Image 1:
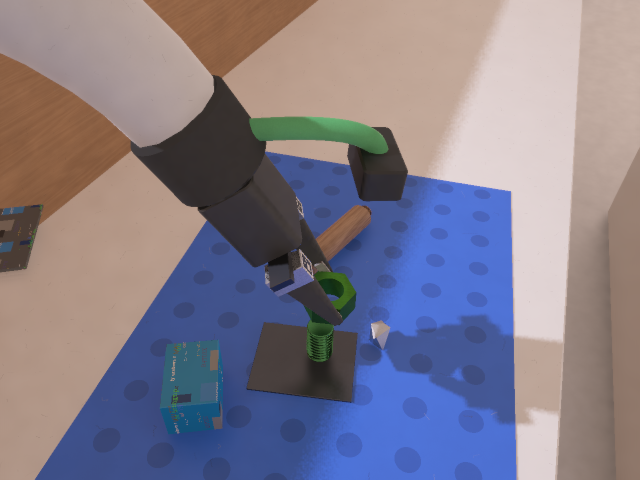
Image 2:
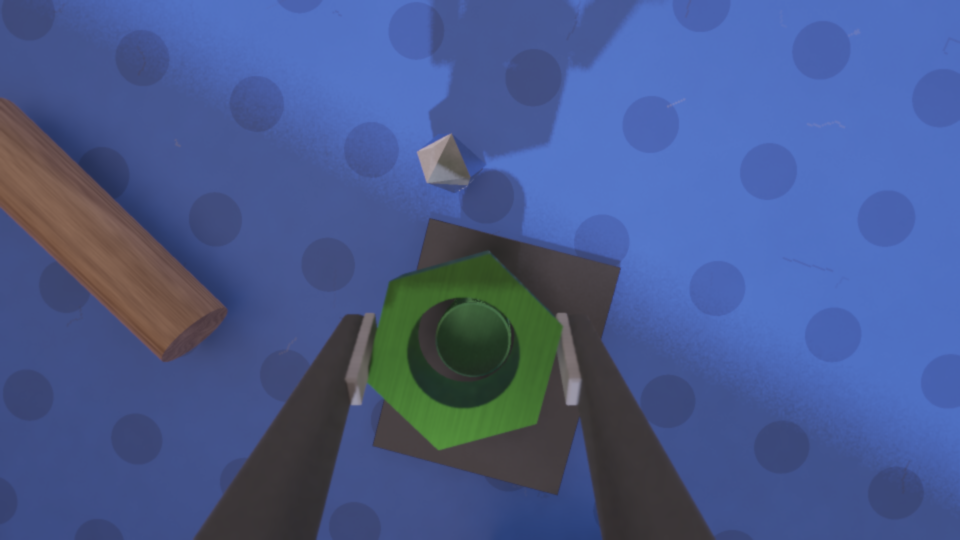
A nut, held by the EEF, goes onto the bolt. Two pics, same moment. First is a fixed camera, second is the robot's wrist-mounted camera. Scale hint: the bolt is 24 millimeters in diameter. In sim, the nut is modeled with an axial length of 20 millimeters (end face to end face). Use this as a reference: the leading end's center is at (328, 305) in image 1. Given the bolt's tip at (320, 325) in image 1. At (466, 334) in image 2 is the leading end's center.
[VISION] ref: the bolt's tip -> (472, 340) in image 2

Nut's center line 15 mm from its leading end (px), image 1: (328, 293)
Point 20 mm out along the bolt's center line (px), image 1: (321, 310)
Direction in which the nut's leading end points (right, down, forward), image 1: [-0.01, 0.72, 0.69]
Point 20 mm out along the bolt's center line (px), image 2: (469, 354)
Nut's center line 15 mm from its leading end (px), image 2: (464, 347)
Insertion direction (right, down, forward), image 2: [0.03, -0.07, 1.00]
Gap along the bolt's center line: 25.2 mm
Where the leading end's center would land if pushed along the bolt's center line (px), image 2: (471, 319)
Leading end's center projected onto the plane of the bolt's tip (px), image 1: (327, 325)
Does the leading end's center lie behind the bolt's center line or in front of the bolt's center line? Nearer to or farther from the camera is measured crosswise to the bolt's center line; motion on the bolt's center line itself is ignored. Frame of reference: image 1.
Behind
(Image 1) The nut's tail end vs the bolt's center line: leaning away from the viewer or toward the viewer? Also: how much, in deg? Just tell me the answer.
2 degrees toward
